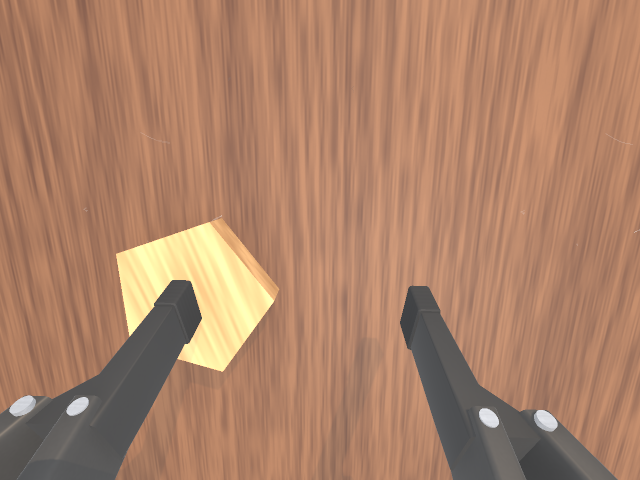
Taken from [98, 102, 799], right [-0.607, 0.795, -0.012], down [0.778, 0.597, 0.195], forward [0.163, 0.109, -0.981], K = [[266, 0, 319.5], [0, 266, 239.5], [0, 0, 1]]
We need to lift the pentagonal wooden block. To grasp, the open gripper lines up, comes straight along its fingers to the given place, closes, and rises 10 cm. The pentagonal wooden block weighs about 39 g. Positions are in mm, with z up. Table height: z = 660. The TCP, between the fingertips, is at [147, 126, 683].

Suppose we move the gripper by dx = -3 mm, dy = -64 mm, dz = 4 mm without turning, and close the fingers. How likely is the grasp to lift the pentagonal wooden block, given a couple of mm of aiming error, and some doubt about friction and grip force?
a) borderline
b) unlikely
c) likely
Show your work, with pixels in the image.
Open fingertips: [71, 212] and [296, 217]
Their height above the table: 27 mm
Way in: clear.
Between the pads: nothing. They close 8 mm short of it.
Answer: b

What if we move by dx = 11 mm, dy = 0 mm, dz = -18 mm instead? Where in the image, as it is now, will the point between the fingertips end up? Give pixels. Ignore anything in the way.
[291, 303]
